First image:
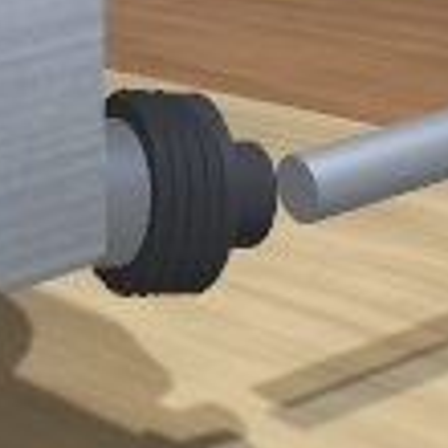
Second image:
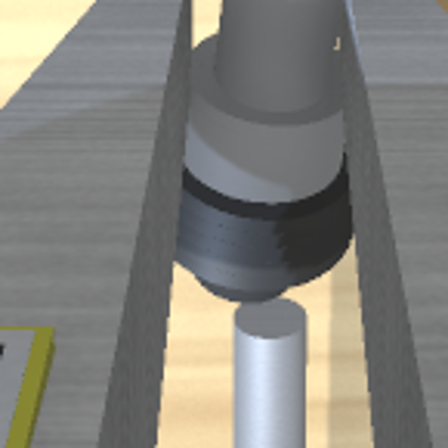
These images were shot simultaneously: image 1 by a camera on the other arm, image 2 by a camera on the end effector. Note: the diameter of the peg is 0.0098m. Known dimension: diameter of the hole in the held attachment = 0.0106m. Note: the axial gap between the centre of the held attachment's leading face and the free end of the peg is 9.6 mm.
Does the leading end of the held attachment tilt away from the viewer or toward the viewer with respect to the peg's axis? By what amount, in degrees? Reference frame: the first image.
toward, 2°
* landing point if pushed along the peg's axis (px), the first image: (310, 176)
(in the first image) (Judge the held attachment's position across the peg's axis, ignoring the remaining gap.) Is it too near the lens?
Yes
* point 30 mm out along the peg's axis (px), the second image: (270, 111)
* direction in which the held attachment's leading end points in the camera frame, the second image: [-0.13, 0.84, 0.53]
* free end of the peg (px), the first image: (297, 189)
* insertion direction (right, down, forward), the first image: [0.74, -0.29, 0.61]
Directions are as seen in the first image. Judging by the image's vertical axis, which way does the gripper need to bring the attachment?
Down
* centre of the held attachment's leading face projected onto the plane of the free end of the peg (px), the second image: (244, 327)
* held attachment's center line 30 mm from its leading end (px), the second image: (270, 82)
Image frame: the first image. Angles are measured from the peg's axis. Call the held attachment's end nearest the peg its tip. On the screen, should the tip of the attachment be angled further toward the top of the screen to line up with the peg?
Yes
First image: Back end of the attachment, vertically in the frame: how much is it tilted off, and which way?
15°, up
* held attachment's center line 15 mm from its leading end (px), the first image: (147, 193)
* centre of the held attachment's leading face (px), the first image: (252, 194)
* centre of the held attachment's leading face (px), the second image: (243, 263)
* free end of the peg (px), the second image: (270, 316)
